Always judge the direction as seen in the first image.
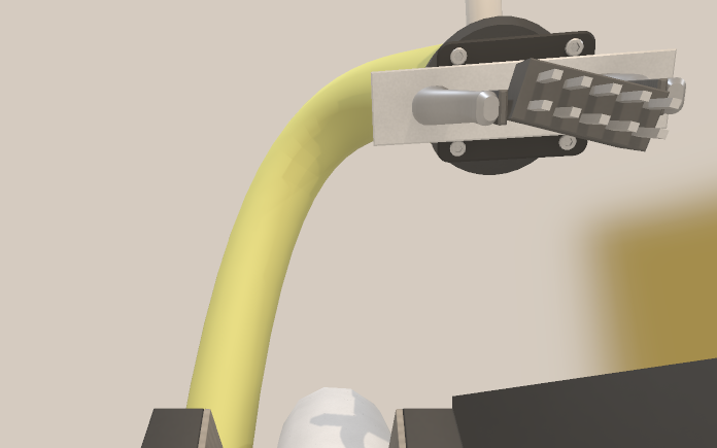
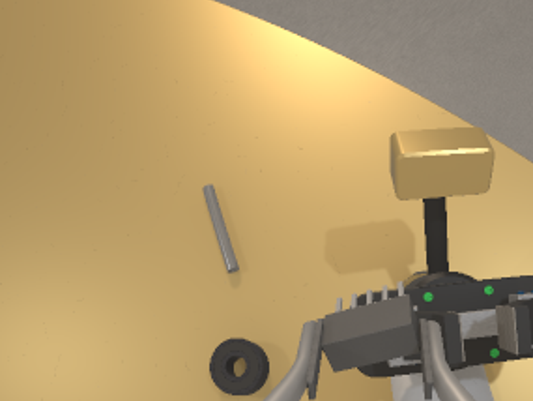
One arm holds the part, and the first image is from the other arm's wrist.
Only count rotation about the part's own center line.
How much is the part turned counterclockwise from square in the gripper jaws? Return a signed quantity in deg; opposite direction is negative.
-16.9
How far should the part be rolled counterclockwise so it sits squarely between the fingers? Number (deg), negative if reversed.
16.9
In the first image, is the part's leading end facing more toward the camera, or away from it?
Toward
